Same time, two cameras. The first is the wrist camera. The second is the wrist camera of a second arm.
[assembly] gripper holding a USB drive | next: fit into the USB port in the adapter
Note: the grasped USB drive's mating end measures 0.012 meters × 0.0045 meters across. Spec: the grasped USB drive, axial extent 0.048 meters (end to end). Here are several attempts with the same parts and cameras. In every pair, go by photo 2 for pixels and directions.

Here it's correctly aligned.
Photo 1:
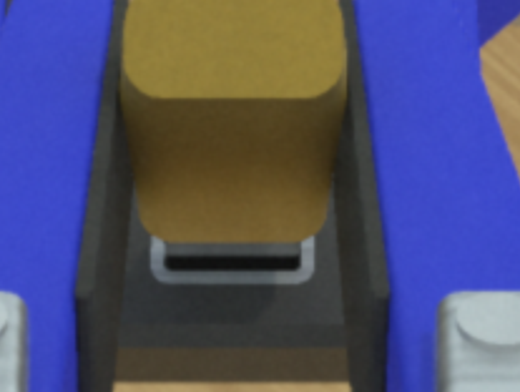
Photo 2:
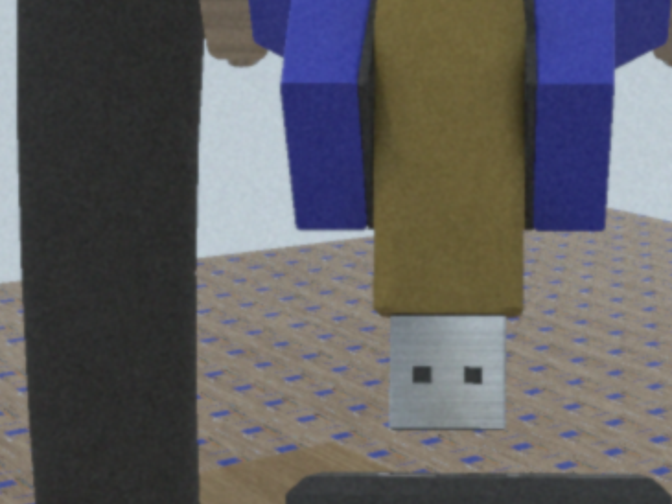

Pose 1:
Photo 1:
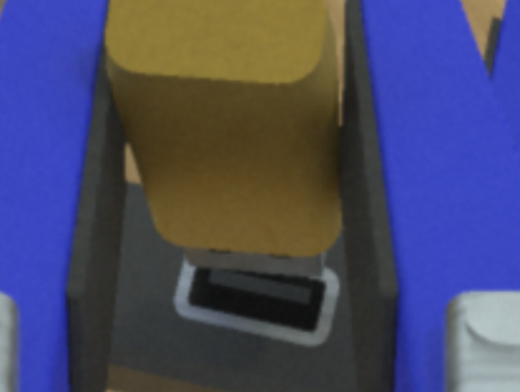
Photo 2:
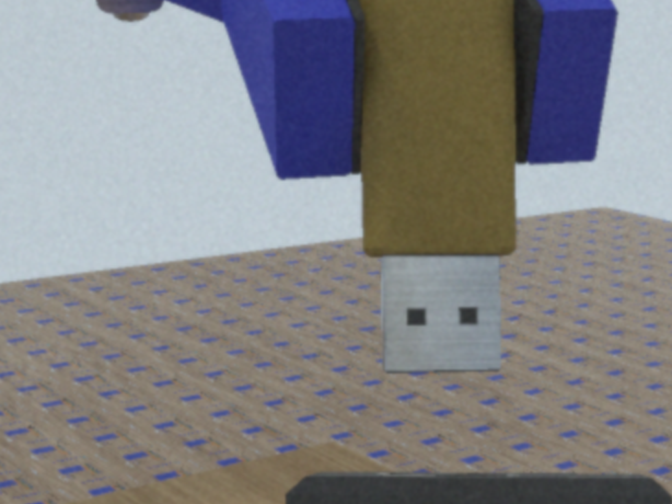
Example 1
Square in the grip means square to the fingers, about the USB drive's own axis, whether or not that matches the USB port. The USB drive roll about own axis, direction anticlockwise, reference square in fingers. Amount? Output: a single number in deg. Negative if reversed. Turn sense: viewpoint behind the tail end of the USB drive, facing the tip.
-6.3
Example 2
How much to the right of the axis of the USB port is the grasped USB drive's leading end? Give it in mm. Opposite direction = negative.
-0.7
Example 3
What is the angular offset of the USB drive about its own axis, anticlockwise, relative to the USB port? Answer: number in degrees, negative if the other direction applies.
7.8
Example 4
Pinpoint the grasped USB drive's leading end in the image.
x=441, y=371
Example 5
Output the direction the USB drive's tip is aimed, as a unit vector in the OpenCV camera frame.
[0.01, 1.00, 0.07]
